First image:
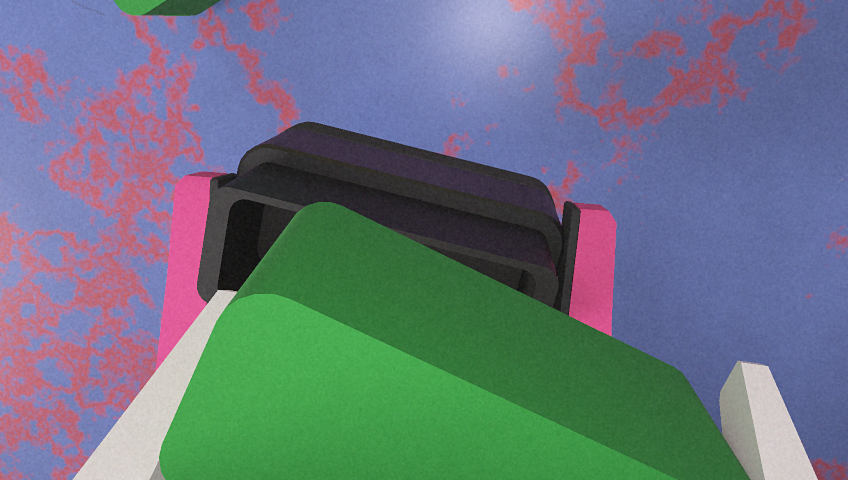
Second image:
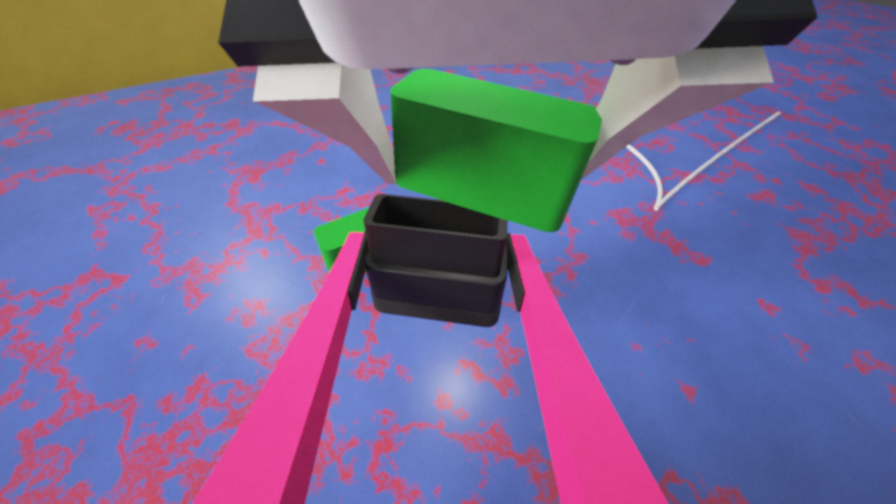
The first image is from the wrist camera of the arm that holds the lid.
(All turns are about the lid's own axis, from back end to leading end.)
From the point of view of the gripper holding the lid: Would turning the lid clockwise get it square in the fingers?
no
